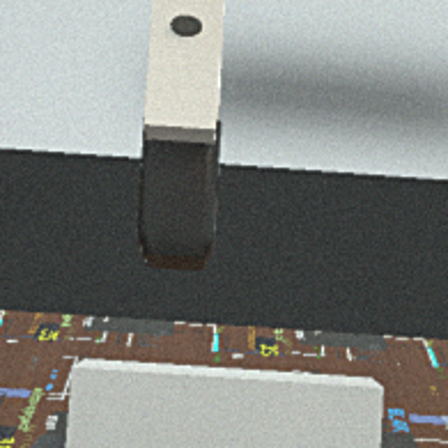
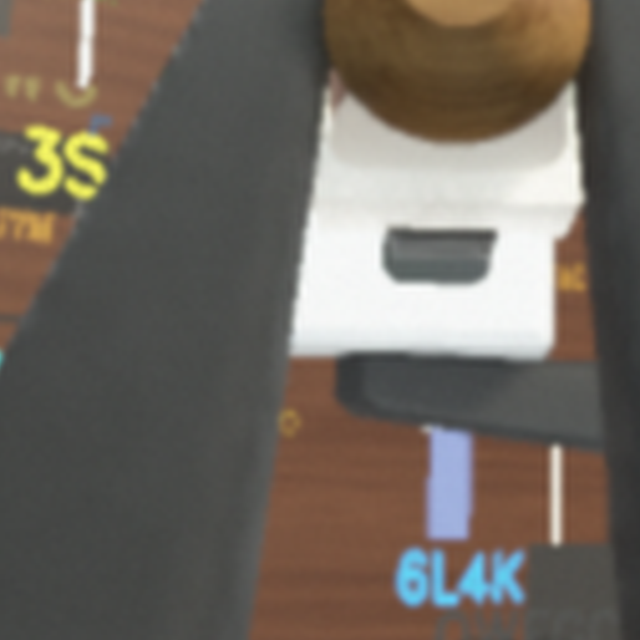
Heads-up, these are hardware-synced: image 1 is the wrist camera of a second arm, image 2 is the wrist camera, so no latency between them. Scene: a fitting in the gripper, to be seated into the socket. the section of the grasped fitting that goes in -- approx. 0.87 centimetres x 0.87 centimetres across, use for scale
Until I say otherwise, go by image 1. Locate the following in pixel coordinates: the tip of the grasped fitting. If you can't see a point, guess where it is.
(174, 262)

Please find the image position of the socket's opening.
(165, 374)

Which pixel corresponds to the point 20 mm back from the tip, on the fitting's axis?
(185, 92)

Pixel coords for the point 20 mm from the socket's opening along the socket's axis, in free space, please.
(177, 200)

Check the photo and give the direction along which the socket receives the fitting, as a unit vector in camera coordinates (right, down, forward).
[-0.06, 0.99, -0.09]

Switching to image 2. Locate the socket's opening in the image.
(437, 228)

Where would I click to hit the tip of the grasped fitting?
(440, 204)

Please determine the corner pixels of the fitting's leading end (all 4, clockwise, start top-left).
(397, 160), (484, 162), (483, 248), (395, 247)

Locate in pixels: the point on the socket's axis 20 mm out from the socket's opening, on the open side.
(441, 191)

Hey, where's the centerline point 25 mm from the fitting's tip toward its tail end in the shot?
(444, 150)

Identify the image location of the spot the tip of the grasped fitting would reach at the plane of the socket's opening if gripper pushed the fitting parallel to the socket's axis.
(437, 227)

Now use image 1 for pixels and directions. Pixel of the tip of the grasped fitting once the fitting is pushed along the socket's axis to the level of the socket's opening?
(166, 374)
